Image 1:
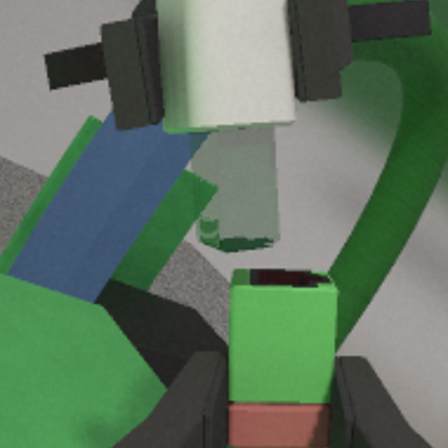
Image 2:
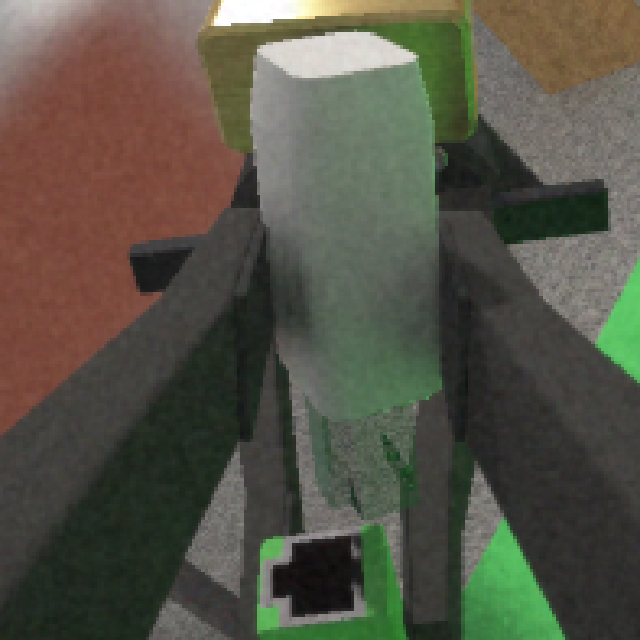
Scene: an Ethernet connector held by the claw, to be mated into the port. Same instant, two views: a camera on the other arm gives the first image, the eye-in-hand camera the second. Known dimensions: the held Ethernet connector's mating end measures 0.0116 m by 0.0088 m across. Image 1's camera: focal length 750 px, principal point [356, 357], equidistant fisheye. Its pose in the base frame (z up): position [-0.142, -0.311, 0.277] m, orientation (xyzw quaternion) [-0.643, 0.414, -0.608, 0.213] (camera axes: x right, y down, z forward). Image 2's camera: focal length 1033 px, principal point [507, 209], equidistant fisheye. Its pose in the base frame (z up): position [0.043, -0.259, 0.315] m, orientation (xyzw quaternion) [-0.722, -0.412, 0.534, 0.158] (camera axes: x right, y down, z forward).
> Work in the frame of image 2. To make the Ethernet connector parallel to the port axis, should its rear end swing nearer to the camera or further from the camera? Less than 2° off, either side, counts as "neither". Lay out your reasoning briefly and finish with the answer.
Tip at [371, 485]
30 mm back along its center line: [347, 239]
If it were straight, that would be at [317, 248]
The difference has a component of 3.0 px further from the camera
At about 4.58 px/mm, that's 3.0 / 4.58 = 0.7 mm
Its rear end leans asin(0.7 / 30) = 1° that way, so its tip points nearer to the camera
Answer: neither
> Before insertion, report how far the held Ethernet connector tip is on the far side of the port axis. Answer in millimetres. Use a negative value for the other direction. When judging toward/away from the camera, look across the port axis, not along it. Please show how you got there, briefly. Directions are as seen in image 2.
Image 2: tip at [371, 485], port at [321, 575]
Image 1: tip at [234, 244], port at [282, 277]
Let g be the gap along the axis, d the offset away from image 2's camera, and s the offset to the right in image 2
s ≈ 7.9 mm
In image 2 it looks 8.1 mm out along the axis: 0.72 g + 0.69 d - 0.03 s = 8.1
In image 1 it looks 4.1 mm out along the axis: 0.99 g - 0.17 d - 0.03 s = 4.1
Solving: g = 5.5 mm, d = 6.4 mm
Answer: 6.4
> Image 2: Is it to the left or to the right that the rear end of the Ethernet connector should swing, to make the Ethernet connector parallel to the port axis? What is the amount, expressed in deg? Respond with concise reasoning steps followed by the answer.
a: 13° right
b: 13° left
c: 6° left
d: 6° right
Tip at [371, 485]
30 mm back along its center line: [347, 239]
If it were straight, that would be at [317, 248]
The difference has a component of 31.9 px to the right
At about 10.29 px/mm, that's 31.9 / 10.29 = 3.1 mm
Its rear end leans asin(3.1 / 30) = 6° that way, so its tip points to the left
Answer: c
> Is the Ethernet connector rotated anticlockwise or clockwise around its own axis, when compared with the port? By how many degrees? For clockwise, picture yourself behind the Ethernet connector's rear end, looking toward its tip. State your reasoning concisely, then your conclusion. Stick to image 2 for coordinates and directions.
Across its tip, its midline runs from [334, 497] to [406, 473]
Matched to the port, that would run from [331, 488] to [410, 482]
So it's rolled about 22° anticlockwise
Answer: 22° anticlockwise
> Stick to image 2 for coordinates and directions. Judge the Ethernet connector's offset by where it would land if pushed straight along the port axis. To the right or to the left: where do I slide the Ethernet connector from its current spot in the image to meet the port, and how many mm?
To the left, 7.9 mm
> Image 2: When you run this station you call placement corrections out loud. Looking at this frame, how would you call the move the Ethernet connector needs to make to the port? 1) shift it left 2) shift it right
1
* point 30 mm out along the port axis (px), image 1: [293, 64]
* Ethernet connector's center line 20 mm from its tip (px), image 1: [225, 90]
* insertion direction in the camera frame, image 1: [-0.06, 0.96, 0.27]
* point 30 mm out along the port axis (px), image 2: [255, 348]
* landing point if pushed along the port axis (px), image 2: [379, 521]
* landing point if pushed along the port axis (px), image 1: [232, 285]
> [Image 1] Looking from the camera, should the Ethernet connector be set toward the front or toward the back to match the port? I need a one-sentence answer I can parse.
It should be set toward the back.
